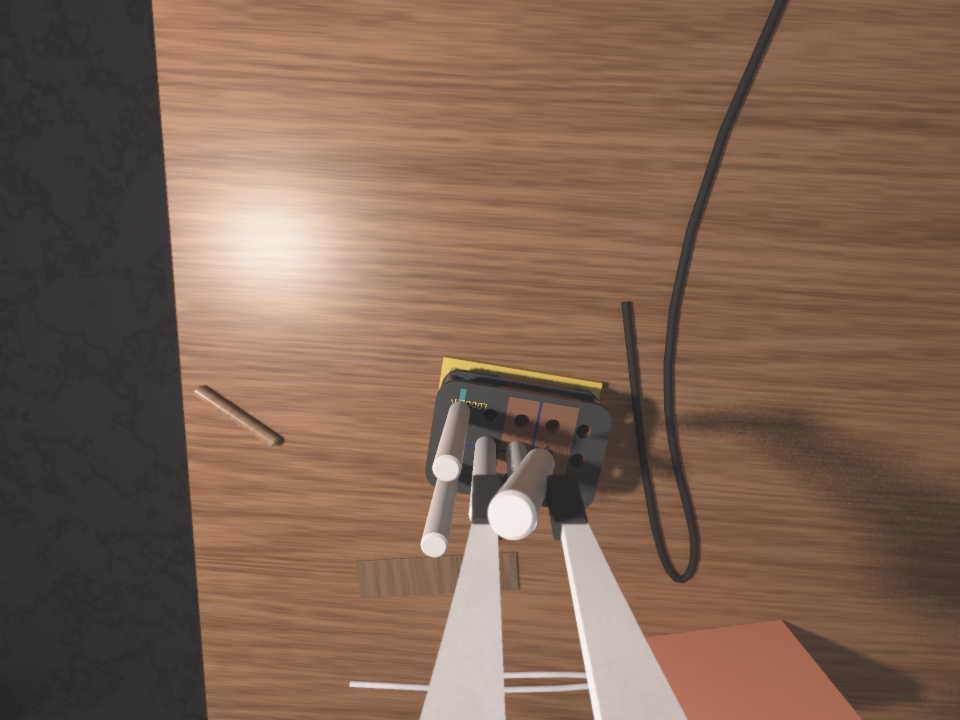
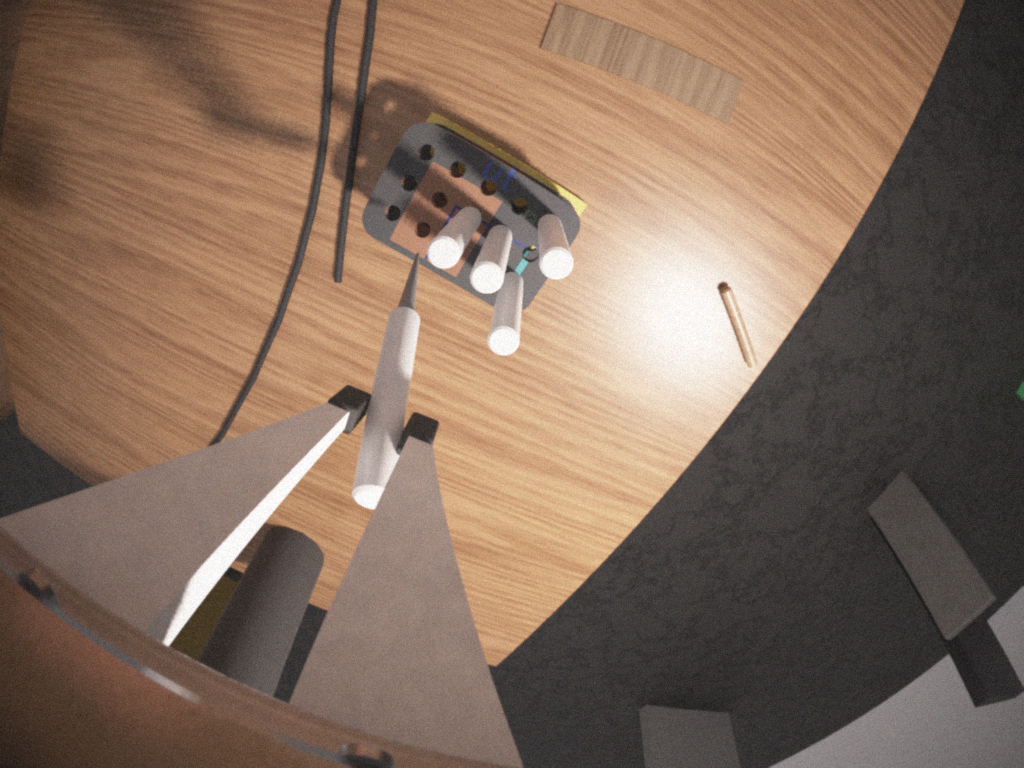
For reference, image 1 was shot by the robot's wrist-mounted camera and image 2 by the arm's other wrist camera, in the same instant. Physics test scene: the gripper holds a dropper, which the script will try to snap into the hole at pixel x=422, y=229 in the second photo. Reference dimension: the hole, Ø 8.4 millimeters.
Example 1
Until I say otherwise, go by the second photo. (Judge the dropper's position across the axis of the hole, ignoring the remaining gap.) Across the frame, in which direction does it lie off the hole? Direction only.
right
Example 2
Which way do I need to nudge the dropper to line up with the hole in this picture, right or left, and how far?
Left, 5 mm
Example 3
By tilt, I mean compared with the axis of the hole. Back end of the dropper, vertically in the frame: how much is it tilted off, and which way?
17°, down
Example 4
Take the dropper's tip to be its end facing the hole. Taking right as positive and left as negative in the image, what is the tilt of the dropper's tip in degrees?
-5°
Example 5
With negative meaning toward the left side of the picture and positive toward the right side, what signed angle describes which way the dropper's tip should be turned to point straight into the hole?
+5°
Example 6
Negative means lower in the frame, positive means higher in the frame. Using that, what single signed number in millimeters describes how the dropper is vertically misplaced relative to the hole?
-4 mm
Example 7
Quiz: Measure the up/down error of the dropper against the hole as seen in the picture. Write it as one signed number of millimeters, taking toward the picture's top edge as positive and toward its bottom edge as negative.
-4 mm
